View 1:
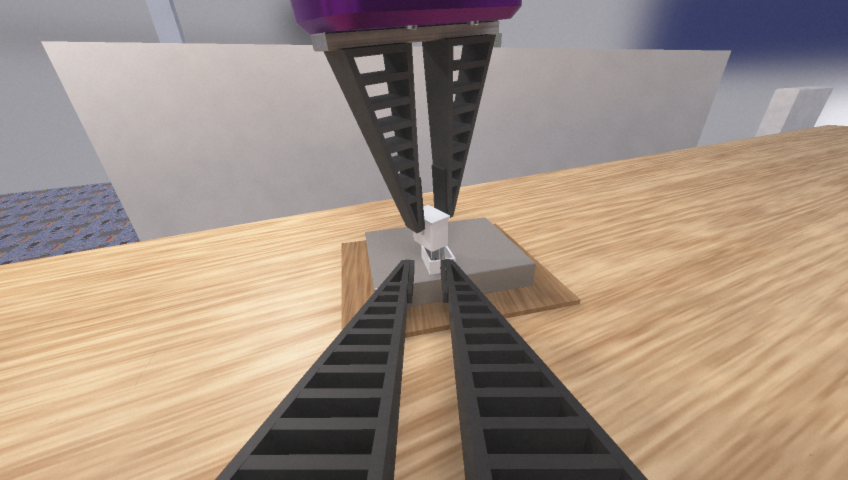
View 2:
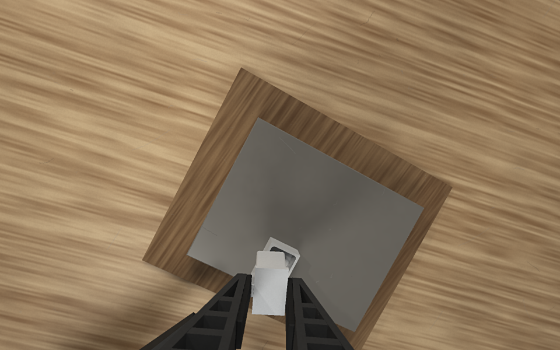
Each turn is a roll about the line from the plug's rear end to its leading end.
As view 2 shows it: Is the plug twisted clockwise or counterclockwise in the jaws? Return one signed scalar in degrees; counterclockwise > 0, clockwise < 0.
0
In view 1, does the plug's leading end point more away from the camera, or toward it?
Away
